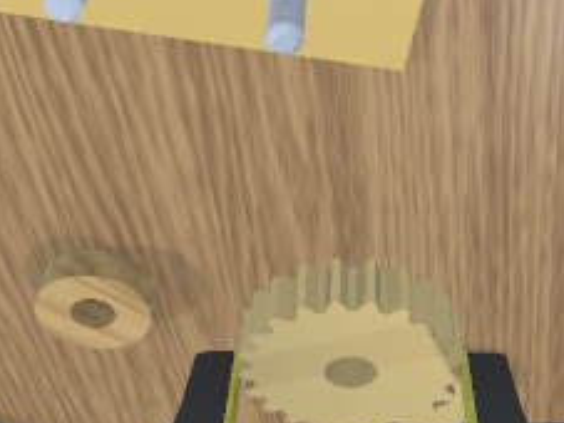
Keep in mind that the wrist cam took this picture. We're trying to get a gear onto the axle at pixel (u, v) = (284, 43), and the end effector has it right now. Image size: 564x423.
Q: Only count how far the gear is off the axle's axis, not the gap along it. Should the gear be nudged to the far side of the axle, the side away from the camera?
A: No
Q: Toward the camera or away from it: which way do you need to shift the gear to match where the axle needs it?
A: Toward
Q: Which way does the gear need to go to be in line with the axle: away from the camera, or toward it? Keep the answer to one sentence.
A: It needs to go toward the camera.
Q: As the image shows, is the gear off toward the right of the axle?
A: Yes
